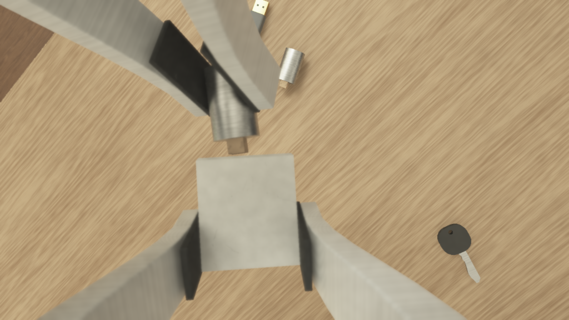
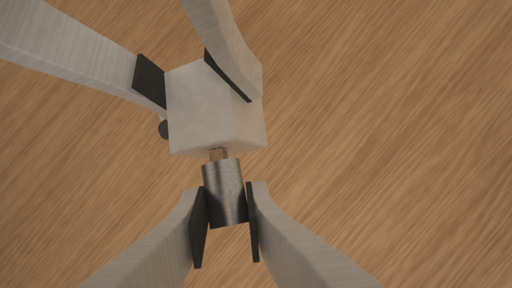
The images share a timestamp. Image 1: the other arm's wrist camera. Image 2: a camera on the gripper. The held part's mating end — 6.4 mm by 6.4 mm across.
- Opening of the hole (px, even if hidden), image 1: (241, 156)
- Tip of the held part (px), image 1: (238, 153)
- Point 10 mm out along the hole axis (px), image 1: (240, 130)
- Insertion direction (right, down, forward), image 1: [0.06, 1.00, -0.02]
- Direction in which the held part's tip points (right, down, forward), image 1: [0.13, 0.99, -0.01]
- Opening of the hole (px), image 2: (217, 148)
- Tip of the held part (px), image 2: (217, 150)
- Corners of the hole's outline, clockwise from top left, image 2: (207, 149), (220, 146), (228, 148), (215, 151)
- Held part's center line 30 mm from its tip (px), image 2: (228, 218)
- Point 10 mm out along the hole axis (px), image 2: (220, 170)
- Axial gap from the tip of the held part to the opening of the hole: 1 mm
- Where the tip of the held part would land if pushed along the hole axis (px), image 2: (217, 148)
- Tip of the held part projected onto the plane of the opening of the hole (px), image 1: (238, 156)
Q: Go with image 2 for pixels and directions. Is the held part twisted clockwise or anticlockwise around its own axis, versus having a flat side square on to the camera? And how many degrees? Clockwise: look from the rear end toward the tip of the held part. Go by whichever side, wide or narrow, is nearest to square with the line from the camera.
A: Can't tell exactly from this view: probably between 14° anticlockwise and 47° anticlockwise. A closer look or another angle would help.
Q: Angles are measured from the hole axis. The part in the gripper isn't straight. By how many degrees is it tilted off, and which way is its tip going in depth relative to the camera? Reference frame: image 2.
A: 3°, tip away from the camera
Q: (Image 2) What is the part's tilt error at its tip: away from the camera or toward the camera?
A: The tip is off by 3° away from the camera.
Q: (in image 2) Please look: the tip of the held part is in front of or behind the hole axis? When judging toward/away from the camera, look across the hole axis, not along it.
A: In front
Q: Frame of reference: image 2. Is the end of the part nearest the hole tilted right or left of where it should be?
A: left
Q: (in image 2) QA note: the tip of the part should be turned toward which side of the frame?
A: Right
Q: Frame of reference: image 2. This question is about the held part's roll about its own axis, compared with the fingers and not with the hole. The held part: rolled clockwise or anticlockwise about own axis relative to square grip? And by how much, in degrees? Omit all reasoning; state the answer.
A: Anticlockwise, 19°
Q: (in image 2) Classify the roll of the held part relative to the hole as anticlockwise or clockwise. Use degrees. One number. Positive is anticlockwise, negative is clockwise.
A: -10
